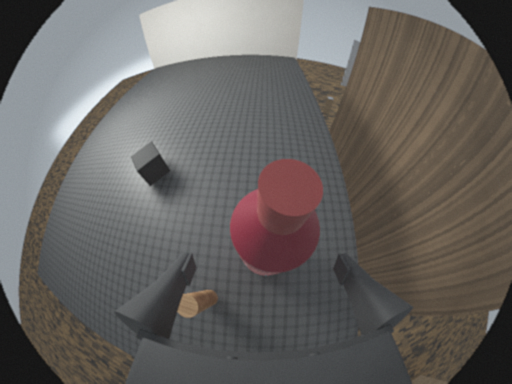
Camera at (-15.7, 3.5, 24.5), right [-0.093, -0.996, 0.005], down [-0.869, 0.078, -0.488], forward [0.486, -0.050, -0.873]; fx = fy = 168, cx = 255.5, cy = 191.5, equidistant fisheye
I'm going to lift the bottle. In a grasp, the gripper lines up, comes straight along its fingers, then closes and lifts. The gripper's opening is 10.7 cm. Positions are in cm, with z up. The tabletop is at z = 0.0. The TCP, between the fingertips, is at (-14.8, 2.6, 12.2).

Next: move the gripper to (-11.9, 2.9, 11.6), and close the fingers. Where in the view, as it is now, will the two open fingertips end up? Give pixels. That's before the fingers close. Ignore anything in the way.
(193, 225) and (321, 228)

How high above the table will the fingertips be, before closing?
11.6 cm

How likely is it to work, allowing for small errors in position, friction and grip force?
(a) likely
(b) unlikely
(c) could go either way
a

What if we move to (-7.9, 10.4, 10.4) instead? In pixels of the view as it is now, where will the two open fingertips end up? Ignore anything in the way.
(140, 196) and (231, 199)

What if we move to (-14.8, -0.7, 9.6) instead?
(241, 262) and (352, 257)

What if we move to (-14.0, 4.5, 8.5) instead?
(189, 256) and (299, 260)

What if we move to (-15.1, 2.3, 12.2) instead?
(197, 264) and (338, 263)
